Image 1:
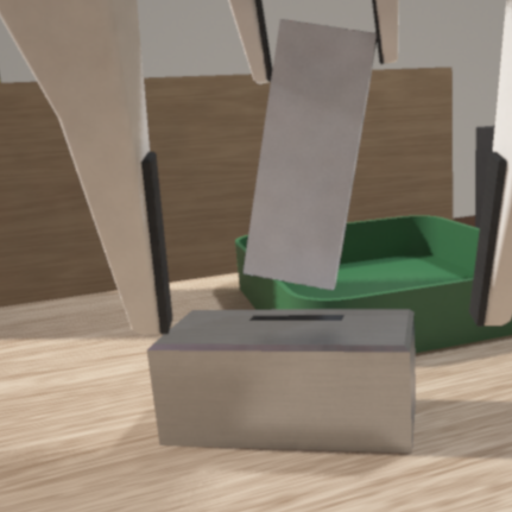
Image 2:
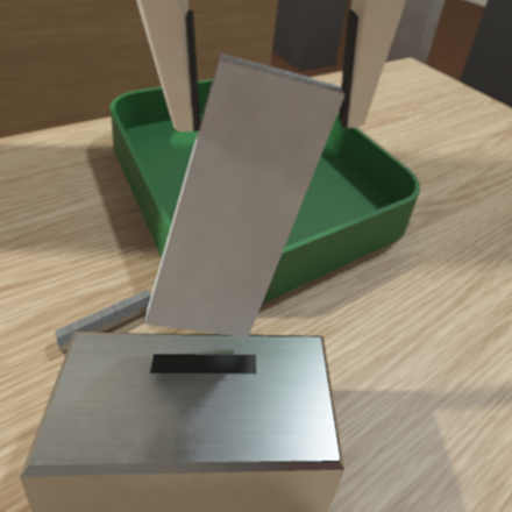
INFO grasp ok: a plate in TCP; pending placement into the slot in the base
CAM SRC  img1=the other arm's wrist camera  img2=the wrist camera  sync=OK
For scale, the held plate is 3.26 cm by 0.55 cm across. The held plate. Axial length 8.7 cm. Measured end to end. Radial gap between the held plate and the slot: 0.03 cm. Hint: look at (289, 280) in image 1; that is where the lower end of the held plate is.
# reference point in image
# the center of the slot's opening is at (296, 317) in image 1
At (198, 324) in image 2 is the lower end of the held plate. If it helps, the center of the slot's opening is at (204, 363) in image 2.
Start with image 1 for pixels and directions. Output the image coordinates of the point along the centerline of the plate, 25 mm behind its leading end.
(300, 211)
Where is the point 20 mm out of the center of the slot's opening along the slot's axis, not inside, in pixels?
(292, 262)
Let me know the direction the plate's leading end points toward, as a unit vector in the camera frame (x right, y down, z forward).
[-0.17, 0.97, 0.17]
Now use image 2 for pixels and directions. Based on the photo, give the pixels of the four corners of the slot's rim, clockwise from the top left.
(153, 353), (256, 354), (256, 373), (149, 373)
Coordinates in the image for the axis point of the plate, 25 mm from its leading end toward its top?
(218, 263)
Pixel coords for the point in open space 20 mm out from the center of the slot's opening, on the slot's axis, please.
(207, 324)
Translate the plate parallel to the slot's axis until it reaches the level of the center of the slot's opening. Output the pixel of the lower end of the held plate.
(196, 347)
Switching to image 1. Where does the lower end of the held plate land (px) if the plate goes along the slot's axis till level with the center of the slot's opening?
(291, 313)
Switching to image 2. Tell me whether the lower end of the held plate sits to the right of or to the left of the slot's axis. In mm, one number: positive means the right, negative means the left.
-3
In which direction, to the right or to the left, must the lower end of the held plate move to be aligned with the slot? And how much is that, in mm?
3 mm right
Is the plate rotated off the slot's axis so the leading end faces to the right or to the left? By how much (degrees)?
11.9° left
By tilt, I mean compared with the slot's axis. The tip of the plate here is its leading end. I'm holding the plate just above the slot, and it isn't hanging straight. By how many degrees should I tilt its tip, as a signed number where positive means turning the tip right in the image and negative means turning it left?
11.9°
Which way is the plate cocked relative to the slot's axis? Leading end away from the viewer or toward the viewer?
toward
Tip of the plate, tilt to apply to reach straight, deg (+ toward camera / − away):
-6.5°
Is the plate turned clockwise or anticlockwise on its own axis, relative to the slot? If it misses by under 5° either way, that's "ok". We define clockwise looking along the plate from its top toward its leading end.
ok
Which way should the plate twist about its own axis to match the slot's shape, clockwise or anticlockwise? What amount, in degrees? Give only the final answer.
1.3° clockwise
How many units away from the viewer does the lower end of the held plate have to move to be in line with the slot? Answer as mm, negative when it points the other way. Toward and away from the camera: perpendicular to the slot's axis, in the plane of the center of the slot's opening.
-5
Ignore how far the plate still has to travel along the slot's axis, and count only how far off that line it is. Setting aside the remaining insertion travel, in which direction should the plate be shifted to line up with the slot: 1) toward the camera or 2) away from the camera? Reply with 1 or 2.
1
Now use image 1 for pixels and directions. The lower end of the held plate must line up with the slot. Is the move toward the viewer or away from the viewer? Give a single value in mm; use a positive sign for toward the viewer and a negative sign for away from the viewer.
+6
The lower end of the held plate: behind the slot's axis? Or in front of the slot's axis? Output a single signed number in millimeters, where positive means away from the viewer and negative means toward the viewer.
+6
